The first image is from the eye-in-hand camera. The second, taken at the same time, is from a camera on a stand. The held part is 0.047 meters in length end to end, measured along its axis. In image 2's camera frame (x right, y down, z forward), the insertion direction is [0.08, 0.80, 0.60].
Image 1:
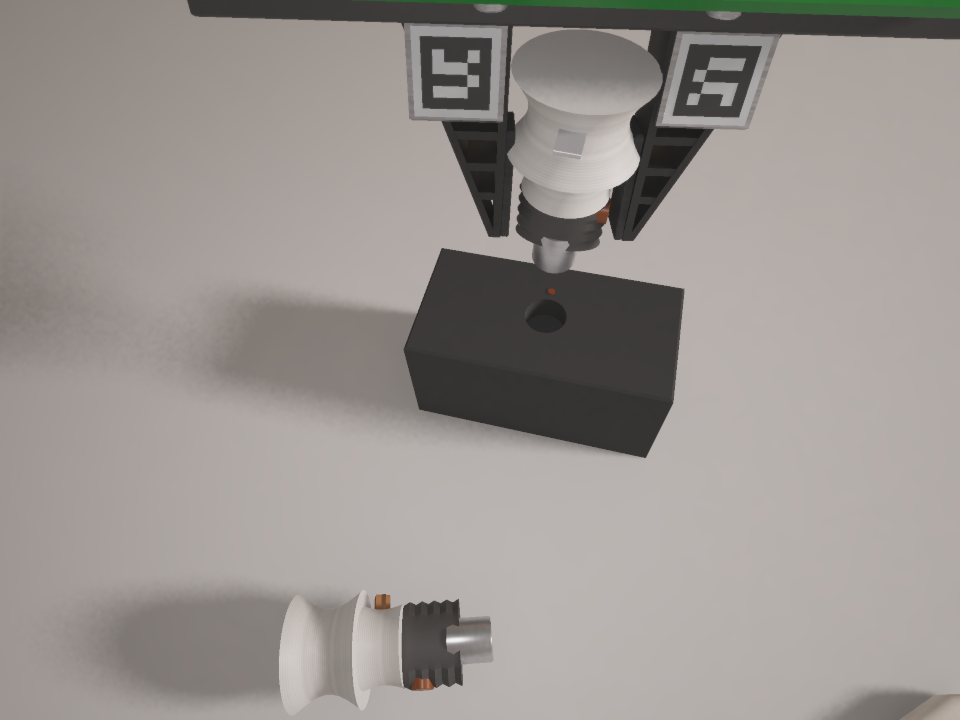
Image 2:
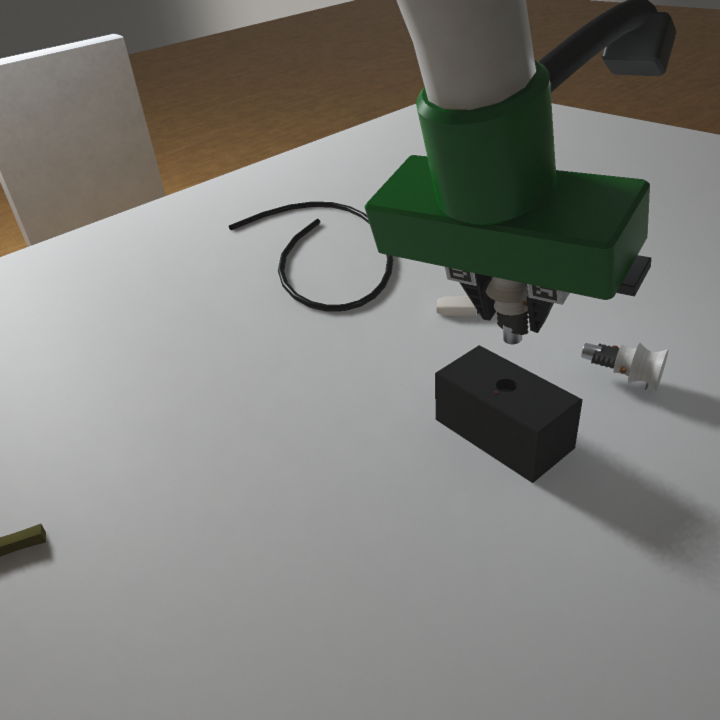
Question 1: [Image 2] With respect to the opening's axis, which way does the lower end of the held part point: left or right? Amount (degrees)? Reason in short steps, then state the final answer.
Lower end at [512, 339]
30 mm back along its center line: [511, 290]
If it were straight, that would be at [516, 290]
The difference has a component of 4.1 px left
At about 2.03 px/mm, that's 4.1 / 2.03 = 2.0 mm
Its back end leans asin(2.0 / 30) = 4° that way, so its lower end points right
=> Right, 4°
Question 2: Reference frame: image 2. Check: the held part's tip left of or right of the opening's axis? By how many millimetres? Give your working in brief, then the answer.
Lower end at [512, 339], opening at [506, 385]
Gap along the axis ≈ 28.9 mm
Pushed straight in, it lands at [509, 381]
Its miss has a component of 3.0 px right
Scale that way ≈ 1.84 px/mm
Offset = 3.0 / 1.84 = 1.6 mm
=> Right, 1.6 mm
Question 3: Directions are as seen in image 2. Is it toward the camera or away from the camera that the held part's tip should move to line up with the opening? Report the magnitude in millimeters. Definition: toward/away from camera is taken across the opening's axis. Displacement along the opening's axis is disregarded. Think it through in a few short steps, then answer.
Image 2: lower end at [512, 339], opening at [506, 385]
Image 1: lower end at [553, 258], opening at [545, 315]
Let g be the gap along the axis, d the offset away from image 2's camera, and s the offset to the right in image 2
s ≈ 1.6 mm
In image 2 it looks 24.8 mm out along the axis: 0.78 g + 0.63 d = 24.8
In image 1 it looks 13.7 mm out along the axis: 0.59 g - 0.7 d - 0.41 s = 13.7
Solving: g = 28.8 mm, d = 3.7 mm
=> Toward, 3.7 mm
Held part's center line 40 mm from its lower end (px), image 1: [580, 106]
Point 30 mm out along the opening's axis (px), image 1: [552, 242]
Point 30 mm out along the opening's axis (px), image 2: [509, 341]
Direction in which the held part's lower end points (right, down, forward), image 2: [0.15, 0.80, 0.59]
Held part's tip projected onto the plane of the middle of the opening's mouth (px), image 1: [546, 327]
